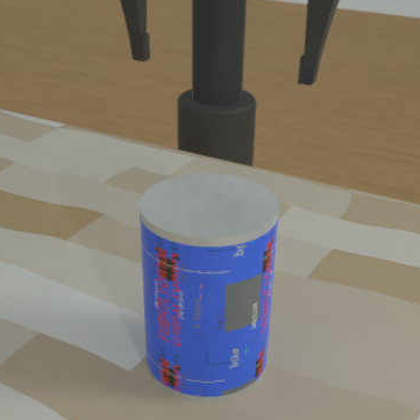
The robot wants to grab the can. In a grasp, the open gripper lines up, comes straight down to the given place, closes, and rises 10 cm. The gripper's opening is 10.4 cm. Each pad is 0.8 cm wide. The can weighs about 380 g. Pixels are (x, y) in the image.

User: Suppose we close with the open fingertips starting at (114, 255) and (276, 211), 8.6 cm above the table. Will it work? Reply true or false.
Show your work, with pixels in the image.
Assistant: Way in: clear.
The fingers overlap it by 2.4 cm from their tips.
Width at the pads: 7.1 cm
Once gripped, the pads press on it about 15° from head-on.
Weight: about 380 g
Center of mass: (207, 288), 1.1 cm horizontally from the middle of where it's gripped
The pads can hold that.
Answer: true
